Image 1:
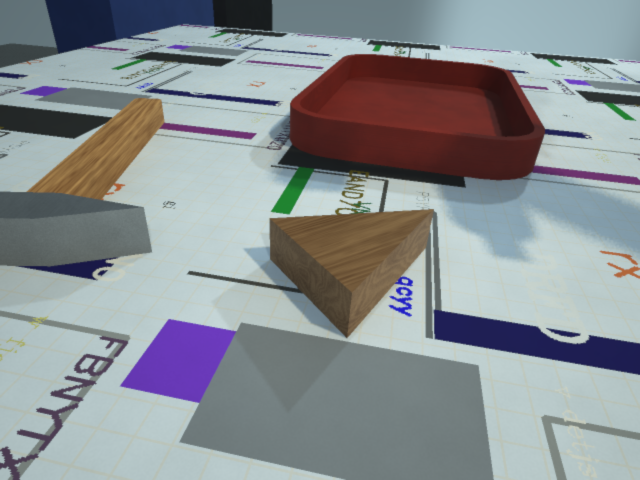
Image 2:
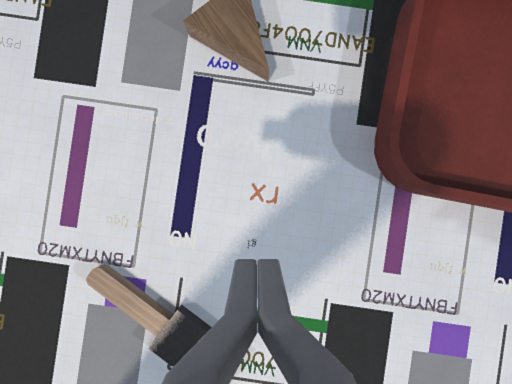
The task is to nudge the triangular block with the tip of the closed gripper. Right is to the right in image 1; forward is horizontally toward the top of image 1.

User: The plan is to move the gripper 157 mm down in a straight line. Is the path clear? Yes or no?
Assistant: No
